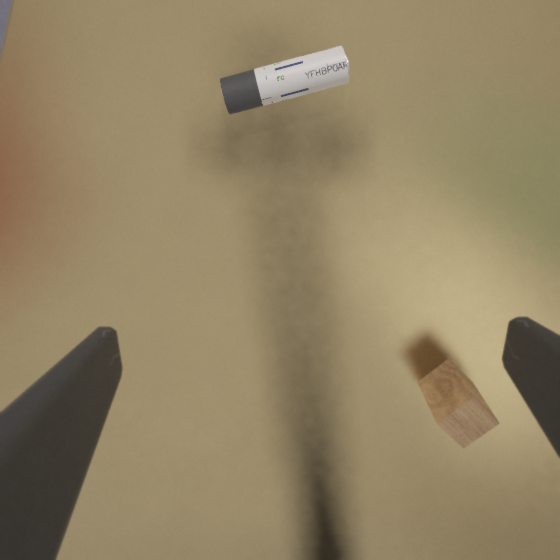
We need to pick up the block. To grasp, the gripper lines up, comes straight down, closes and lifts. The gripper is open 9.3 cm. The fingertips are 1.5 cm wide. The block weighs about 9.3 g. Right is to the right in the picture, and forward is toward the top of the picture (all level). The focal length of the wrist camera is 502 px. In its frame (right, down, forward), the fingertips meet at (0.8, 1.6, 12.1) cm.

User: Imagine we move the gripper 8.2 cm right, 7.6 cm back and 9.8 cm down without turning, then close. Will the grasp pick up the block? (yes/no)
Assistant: no

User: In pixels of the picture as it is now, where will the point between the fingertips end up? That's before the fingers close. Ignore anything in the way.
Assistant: (461, 376)

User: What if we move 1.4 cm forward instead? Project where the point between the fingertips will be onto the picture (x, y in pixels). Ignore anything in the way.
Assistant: (315, 293)

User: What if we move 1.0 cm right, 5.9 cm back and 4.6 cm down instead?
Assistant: (324, 420)

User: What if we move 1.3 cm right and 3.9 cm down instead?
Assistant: (344, 280)

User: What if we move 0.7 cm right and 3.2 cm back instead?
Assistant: (335, 450)
